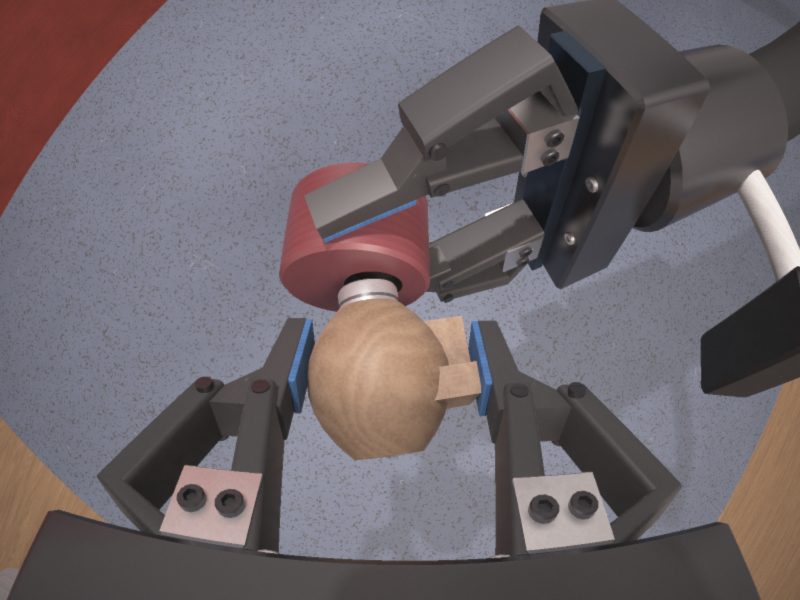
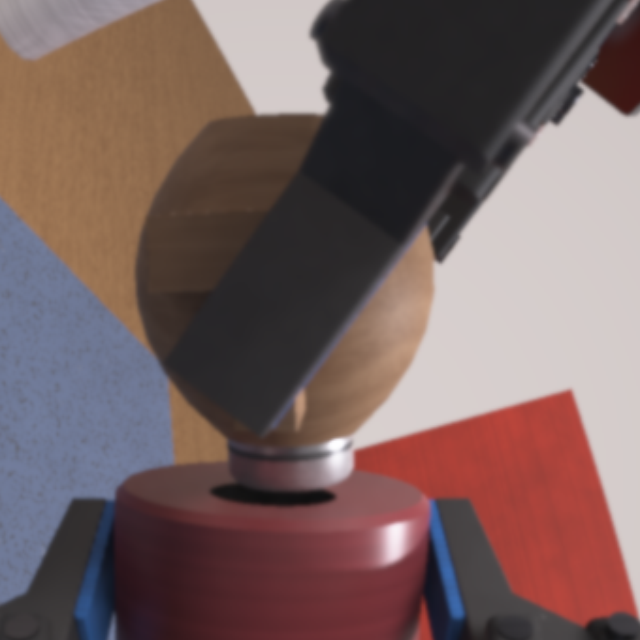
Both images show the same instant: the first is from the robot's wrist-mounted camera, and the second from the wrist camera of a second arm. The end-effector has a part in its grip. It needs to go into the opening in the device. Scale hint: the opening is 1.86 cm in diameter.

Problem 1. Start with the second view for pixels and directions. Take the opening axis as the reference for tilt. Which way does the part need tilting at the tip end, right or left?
Left
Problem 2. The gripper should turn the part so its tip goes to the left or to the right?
So the tip goes to the left.
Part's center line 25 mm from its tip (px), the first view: [377, 369]
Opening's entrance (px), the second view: [273, 493]
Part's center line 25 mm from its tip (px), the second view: [285, 300]
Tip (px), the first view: [367, 290]
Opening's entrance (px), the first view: [373, 285]
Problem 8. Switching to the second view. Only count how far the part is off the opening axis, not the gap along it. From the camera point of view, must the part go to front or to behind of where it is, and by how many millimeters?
To front, 1.4 mm
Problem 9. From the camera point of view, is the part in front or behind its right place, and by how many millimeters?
Behind, 1.4 mm
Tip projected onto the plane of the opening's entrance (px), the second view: [289, 492]
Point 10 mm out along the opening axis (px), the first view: [372, 314]
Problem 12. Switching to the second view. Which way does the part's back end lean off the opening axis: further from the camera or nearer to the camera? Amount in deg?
8 deg nearer
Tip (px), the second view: [290, 471]
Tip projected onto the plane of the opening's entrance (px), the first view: [367, 281]
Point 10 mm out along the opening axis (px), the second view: [276, 424]
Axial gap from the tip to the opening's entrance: 3.0 mm
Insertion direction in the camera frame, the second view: [-0.04, 0.98, 0.18]
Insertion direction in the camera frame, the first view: [0.01, -0.92, 0.40]
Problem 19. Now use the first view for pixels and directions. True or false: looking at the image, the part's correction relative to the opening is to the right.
True
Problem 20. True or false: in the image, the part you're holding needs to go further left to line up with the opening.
False
